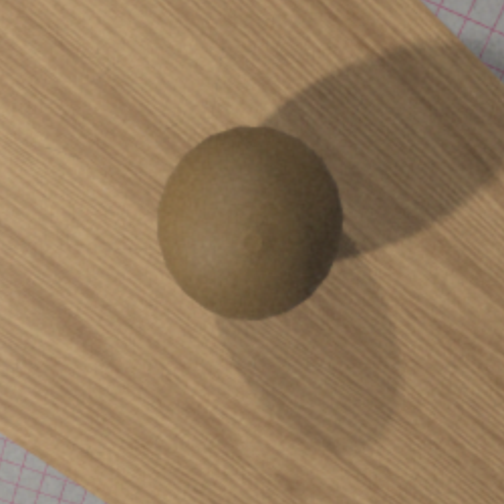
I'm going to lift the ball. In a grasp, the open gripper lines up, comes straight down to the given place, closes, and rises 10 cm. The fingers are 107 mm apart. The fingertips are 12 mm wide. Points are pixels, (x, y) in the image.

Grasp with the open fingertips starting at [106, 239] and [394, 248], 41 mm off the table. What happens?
It's held firmly, and lifts cleanly.
